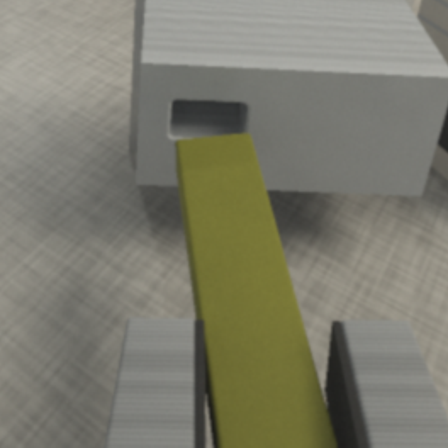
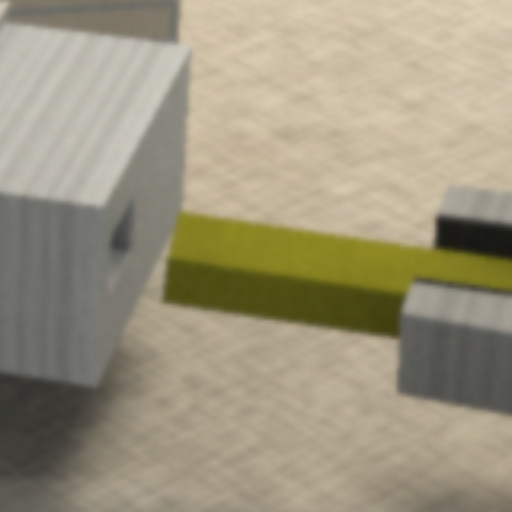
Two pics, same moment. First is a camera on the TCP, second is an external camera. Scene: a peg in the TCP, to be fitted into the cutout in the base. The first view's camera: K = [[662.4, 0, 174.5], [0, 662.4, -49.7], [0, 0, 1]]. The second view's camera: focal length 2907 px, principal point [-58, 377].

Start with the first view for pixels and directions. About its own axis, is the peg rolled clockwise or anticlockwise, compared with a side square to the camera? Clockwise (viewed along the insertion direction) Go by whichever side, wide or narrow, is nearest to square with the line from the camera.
clockwise

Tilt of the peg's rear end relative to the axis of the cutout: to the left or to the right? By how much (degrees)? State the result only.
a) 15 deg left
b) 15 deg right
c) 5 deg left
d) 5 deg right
d

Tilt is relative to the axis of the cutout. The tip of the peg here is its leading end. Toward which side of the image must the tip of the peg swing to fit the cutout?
Right

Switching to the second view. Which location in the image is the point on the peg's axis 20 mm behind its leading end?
[297, 276]

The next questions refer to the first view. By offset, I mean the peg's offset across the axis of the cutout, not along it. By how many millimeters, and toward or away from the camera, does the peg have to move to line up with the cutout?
1 mm toward the camera.

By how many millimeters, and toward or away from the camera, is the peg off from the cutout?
1 mm away from the camera.

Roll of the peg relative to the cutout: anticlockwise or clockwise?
anticlockwise

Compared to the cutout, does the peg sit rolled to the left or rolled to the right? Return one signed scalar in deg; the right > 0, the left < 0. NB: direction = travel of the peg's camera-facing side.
-5

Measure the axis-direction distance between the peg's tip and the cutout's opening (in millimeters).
8 mm

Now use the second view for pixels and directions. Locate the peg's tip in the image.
[170, 256]

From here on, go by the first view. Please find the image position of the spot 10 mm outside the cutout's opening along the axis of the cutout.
[211, 155]

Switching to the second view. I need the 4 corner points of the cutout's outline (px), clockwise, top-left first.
[134, 195], [132, 249], [108, 294], [111, 239]

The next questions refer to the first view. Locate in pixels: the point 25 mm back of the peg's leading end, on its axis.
[236, 267]

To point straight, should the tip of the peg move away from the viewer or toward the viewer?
away

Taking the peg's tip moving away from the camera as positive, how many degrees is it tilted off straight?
-4°

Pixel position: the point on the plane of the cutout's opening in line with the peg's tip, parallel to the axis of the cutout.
[210, 126]

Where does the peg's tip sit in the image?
[213, 152]

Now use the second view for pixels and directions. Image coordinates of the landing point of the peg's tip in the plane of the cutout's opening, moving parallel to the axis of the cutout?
[122, 250]

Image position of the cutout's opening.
[121, 244]

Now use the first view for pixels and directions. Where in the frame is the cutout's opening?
[208, 121]

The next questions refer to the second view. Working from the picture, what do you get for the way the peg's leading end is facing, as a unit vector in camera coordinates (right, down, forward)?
[-0.98, -0.15, 0.13]
